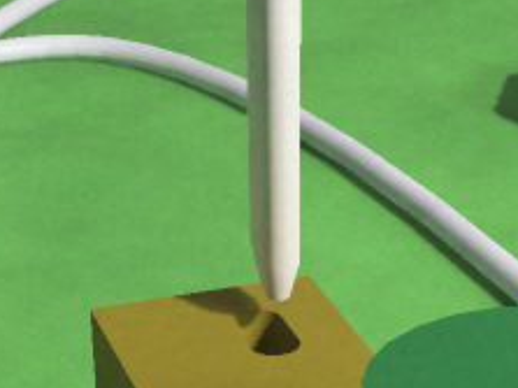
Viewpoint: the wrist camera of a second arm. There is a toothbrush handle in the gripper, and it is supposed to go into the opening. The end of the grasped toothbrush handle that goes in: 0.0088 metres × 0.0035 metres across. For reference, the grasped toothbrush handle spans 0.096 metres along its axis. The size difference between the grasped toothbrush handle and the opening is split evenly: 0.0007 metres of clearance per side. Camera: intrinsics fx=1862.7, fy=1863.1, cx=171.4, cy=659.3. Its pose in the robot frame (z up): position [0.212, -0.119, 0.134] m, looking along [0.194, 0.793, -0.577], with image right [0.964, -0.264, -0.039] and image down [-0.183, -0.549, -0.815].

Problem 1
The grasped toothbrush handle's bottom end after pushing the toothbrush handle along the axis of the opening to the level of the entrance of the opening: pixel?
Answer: [274, 318]
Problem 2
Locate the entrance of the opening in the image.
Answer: [265, 332]
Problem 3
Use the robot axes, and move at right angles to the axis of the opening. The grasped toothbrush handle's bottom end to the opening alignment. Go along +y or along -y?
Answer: -y
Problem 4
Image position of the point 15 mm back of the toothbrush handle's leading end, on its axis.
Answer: [273, 136]
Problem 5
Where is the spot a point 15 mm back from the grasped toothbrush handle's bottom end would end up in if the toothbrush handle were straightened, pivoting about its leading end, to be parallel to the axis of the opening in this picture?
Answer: [273, 134]
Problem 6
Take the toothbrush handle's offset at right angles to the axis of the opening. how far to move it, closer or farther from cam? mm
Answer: closer, 3.1 mm
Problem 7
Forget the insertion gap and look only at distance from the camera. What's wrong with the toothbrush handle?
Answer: Too far from the camera.
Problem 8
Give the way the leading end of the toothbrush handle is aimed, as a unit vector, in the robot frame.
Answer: [0.01, 0.03, -1.00]
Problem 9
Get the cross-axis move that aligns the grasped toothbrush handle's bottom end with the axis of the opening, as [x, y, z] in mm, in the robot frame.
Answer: [-1.8, -2.7, 0.0]
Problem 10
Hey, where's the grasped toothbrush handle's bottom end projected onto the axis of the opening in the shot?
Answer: [265, 302]
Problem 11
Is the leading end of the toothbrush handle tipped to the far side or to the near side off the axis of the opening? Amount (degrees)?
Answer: Far side, 2°
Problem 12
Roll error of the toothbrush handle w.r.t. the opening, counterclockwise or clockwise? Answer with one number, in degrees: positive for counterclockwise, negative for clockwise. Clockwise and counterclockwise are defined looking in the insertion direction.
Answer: -5
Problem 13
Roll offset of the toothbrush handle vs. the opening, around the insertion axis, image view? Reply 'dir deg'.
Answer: cw 5
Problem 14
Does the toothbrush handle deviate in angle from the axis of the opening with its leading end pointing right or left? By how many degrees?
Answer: 0°
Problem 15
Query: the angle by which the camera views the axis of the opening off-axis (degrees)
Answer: 65°
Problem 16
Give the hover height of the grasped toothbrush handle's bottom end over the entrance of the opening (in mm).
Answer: 3.0 mm
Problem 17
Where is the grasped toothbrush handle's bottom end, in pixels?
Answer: [274, 288]
